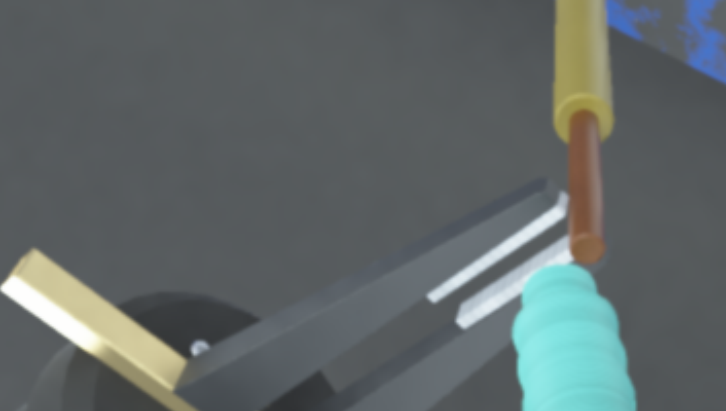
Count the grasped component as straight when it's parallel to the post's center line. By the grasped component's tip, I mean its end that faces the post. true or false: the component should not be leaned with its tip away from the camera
false

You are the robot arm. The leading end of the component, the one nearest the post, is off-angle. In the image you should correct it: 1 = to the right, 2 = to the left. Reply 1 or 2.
1

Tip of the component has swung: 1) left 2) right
1

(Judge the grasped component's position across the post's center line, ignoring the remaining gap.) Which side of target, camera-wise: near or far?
Far.

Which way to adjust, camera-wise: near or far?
Near.

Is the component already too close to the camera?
No

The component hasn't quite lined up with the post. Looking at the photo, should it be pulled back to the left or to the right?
It should be pulled back to the right.
